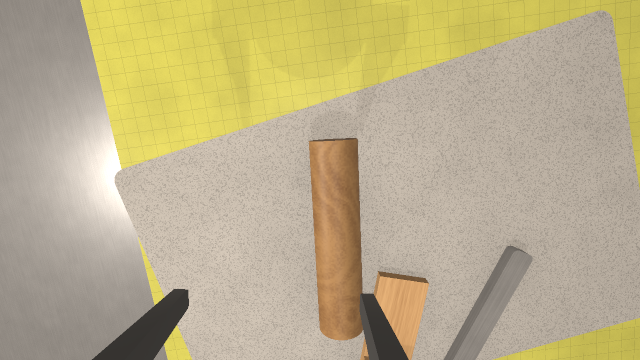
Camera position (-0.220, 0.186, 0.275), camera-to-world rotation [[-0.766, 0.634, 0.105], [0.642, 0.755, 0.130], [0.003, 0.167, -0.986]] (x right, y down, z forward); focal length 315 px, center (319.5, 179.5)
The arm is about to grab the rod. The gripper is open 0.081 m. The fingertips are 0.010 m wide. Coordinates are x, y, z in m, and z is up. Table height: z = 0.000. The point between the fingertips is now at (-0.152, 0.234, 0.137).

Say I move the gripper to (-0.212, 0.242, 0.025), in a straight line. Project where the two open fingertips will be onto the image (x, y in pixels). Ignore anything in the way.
(305, 186) and (405, 189)

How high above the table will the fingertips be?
0.025 m

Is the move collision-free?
Yes.

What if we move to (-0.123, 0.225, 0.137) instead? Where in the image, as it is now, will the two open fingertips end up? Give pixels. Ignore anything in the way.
(130, 320) and (299, 324)

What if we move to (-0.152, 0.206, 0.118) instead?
(166, 239) and (321, 243)

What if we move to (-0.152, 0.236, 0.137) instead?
(191, 299) and (362, 303)

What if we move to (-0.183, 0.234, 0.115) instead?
(247, 240) and (398, 244)

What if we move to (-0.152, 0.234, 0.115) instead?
(205, 274) and (354, 278)

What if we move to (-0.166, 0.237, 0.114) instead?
(229, 262) and (377, 266)

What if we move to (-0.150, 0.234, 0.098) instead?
(212, 264) and (348, 267)
